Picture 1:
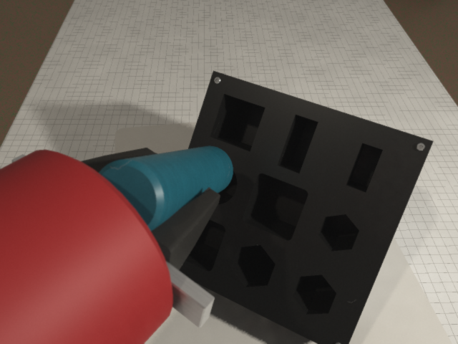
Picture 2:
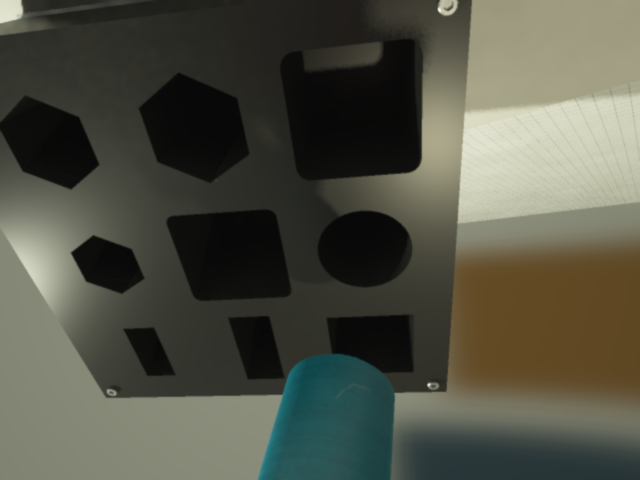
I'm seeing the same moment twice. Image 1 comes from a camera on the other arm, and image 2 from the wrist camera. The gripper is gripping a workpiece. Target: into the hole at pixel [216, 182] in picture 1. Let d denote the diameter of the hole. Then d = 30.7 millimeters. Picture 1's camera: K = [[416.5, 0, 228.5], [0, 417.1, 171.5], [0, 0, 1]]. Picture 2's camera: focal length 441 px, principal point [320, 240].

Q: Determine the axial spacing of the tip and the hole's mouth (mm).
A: 41.1 mm

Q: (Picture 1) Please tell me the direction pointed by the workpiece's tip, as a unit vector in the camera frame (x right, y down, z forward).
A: [0.24, -0.11, 0.96]

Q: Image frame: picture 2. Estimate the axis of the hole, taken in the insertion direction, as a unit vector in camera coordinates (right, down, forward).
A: [0.07, -0.56, 0.82]

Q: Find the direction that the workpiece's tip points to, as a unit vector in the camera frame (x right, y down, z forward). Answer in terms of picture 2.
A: [0.18, -0.54, 0.82]

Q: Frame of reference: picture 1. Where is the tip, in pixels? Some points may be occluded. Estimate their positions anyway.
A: [210, 169]

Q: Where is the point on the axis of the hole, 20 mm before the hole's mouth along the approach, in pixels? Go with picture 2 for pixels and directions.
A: [365, 291]

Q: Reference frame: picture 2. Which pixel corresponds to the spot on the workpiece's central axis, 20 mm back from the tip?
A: [328, 456]

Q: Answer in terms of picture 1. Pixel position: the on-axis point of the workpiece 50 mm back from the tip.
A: [181, 179]

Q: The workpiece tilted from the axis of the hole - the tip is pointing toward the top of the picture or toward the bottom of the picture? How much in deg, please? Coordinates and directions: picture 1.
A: Up, 4°

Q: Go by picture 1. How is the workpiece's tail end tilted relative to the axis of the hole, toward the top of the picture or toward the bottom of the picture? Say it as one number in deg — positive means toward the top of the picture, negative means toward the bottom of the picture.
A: -4

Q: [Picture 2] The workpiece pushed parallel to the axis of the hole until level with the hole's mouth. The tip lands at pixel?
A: [344, 286]

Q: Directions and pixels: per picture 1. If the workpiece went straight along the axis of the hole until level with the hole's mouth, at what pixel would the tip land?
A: [233, 167]

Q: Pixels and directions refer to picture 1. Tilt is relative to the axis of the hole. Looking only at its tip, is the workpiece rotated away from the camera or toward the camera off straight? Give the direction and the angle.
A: Away from the camera, 5°

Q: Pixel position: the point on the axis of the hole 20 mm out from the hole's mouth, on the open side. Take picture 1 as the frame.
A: [205, 184]

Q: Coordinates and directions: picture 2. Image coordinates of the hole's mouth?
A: [364, 251]

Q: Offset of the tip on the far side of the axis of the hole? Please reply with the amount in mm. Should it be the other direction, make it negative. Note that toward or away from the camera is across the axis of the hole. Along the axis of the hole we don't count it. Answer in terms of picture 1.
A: -13.7

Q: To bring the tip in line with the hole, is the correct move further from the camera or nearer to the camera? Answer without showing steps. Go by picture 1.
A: Further

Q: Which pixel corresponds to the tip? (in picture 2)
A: [341, 386]

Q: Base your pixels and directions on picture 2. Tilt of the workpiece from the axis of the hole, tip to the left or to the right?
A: Right

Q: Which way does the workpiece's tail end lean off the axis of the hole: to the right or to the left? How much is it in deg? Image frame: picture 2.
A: Left, 7°
